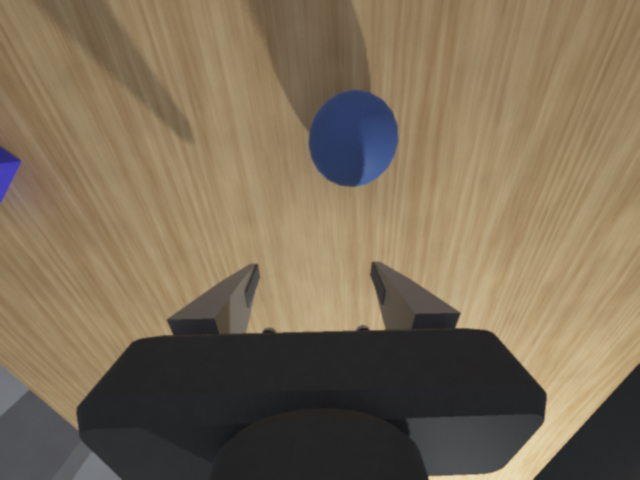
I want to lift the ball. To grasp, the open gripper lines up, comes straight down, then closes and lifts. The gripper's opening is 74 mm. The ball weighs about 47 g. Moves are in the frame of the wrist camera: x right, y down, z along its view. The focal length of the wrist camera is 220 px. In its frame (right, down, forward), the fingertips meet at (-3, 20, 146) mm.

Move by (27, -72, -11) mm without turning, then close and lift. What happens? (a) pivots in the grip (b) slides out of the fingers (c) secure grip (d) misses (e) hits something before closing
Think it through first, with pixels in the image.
Open fingertips: (298, 154) and (418, 154)
Their height above the table: 29 mm
Way in: clear.
The fingers overlap it by 24 mm from their tips.
Width at the pads: 52 mm
Once gripped, the pads press on it about 15° from head-on.
Weight: about 47 g
Center of mass: (352, 142), 7 mm horizontally from the middle of where it's gripped
The pads can hold that.
Answer: c

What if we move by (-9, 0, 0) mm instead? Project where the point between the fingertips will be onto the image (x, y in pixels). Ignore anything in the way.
(301, 269)

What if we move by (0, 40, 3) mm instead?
(315, 328)

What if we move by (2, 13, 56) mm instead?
(318, 275)

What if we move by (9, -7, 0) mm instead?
(328, 258)

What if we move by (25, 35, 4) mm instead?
(351, 320)

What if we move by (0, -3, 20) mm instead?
(315, 262)

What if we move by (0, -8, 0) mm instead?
(315, 257)
